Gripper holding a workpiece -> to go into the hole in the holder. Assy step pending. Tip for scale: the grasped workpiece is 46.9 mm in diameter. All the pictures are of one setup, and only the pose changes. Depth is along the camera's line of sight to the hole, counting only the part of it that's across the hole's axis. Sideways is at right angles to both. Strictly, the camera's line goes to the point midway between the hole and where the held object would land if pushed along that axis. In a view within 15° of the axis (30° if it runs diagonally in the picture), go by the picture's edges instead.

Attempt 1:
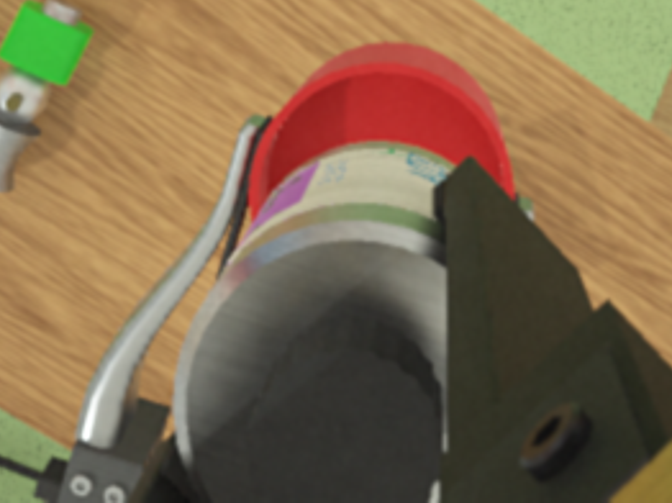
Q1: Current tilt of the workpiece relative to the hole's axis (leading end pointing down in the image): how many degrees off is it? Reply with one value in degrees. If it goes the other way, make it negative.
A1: 0

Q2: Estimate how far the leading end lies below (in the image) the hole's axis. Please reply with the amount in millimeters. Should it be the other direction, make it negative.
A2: 1.6

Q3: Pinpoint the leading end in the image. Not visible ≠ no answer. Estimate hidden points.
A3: (379,273)

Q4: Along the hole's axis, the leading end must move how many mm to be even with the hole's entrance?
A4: Hard to tell when looking along the axis: probably 49 to 79 mm. A side view would help.

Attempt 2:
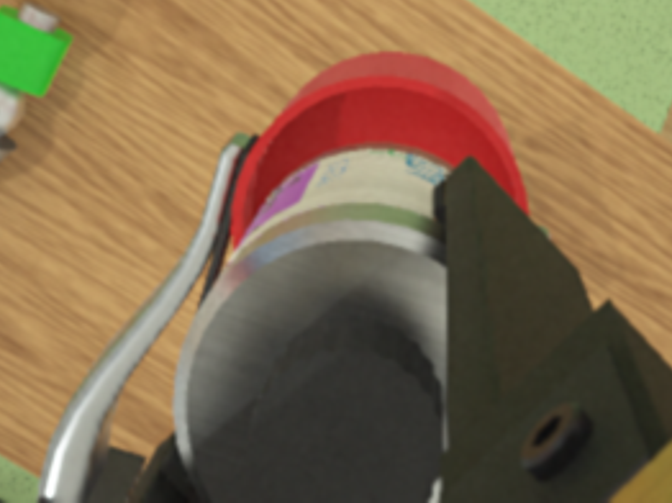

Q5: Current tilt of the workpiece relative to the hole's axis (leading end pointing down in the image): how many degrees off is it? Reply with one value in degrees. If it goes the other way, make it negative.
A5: 0

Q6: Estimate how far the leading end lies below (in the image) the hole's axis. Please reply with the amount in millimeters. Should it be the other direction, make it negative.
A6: 2.9

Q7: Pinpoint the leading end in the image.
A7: (377,274)

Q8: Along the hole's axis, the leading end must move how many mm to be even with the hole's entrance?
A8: Hard to tell when looking along the axis: probably 19 to 46 mm. A side view would help.

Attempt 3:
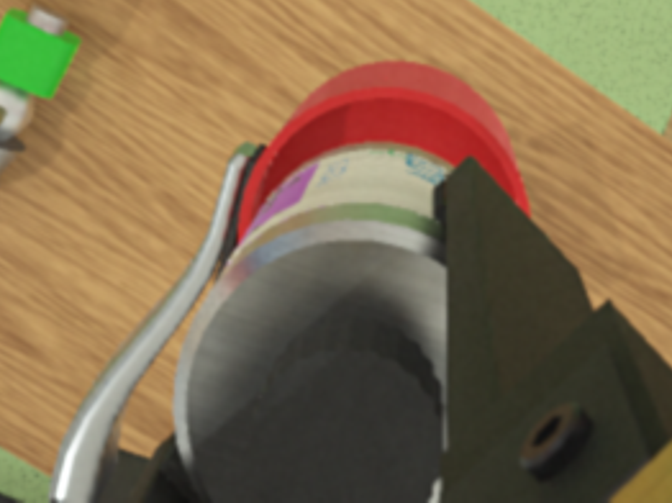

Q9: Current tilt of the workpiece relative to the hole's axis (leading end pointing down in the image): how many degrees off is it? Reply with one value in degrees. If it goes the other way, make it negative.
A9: 0

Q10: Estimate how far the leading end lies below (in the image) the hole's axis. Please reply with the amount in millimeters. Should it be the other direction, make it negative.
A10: 0.0

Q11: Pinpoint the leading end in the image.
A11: (377,274)

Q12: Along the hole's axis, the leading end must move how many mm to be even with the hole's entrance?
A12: Hard to tell when looking along the axis: probably 23 to 50 mm. A side view would help.

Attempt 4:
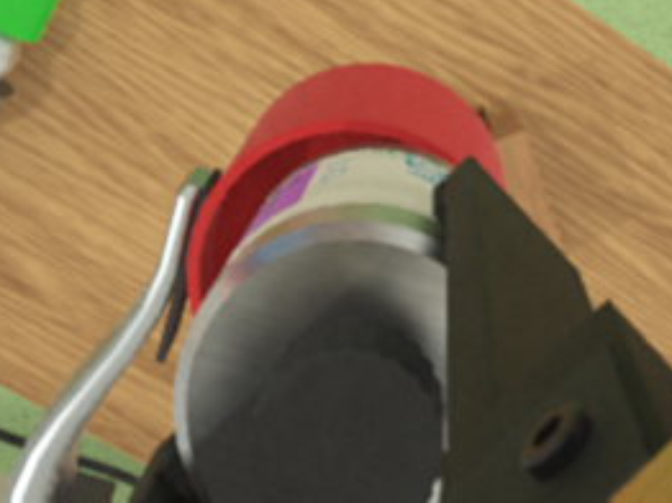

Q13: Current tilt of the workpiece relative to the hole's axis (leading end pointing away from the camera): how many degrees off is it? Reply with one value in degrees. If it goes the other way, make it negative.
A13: 6

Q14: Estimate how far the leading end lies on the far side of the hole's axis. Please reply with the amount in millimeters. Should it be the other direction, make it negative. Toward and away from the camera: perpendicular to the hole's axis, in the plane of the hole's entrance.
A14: -3.2

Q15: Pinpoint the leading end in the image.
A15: (377,274)

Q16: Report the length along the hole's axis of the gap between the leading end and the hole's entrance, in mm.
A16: 2.3

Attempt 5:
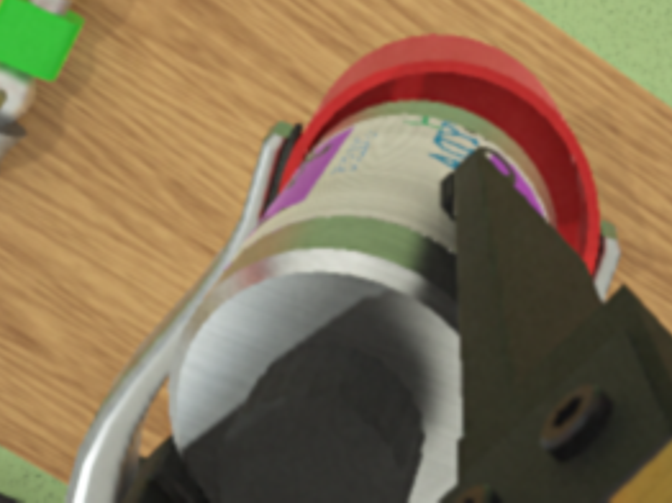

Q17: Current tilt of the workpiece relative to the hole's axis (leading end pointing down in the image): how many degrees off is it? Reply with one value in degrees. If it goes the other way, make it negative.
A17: -11

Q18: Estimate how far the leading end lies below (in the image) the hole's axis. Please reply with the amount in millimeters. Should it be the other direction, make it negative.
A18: -0.8

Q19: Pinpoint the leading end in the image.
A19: (424,225)

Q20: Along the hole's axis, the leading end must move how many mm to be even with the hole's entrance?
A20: Hard to tell when looking along the axis: probably 2 to 26 mm. A side view would help.

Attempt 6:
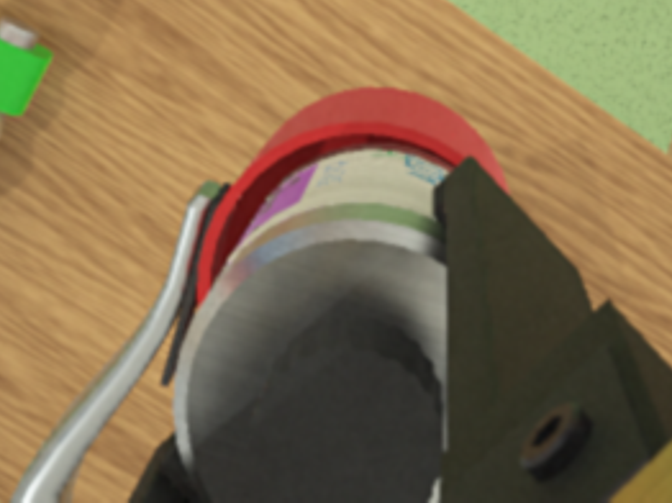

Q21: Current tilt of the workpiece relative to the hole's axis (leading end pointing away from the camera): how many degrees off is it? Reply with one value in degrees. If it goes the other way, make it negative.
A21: 0

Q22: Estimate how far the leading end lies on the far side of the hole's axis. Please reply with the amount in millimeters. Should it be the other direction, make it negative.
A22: -2.6

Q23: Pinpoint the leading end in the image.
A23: (376,275)

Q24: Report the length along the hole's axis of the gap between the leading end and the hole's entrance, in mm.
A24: 0.2

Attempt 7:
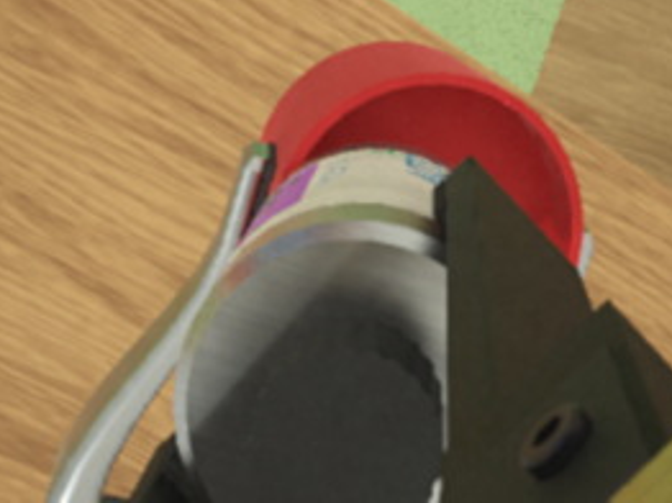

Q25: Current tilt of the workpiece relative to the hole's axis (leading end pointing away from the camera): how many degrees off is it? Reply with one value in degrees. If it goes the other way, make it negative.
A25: 7

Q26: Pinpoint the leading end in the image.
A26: (377,274)

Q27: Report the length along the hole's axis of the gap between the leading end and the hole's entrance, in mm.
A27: 4.9

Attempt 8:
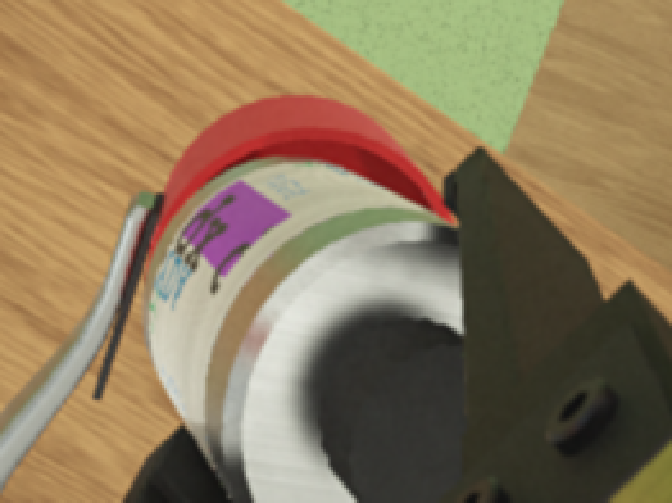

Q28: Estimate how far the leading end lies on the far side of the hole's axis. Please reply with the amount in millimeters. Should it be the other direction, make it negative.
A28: -3.5

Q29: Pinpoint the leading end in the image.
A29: (276,291)

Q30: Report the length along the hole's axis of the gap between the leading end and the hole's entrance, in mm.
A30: 8.5
